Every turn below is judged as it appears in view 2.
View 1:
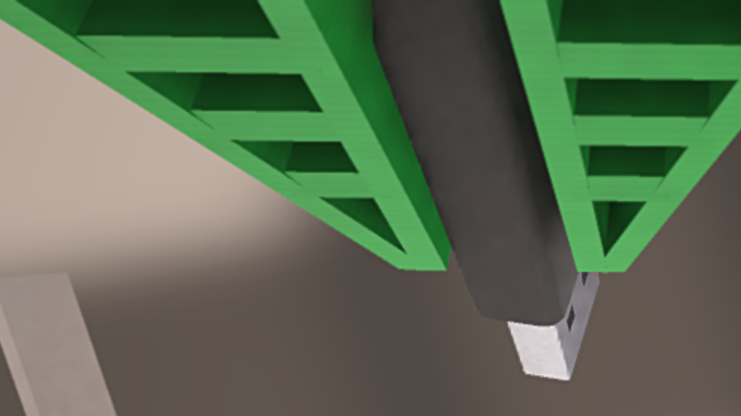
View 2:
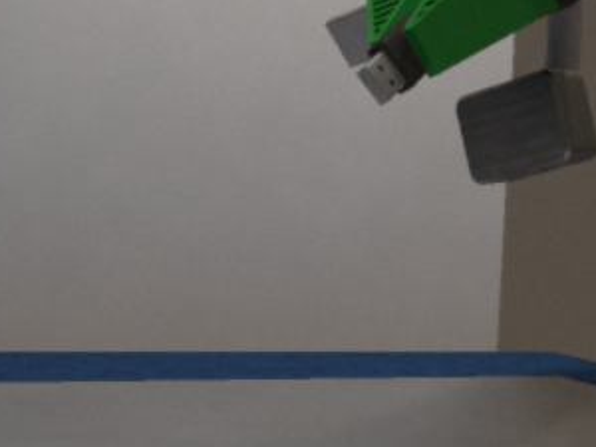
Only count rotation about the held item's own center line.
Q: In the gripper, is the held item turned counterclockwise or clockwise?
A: Counterclockwise
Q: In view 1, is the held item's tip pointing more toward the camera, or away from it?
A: Away
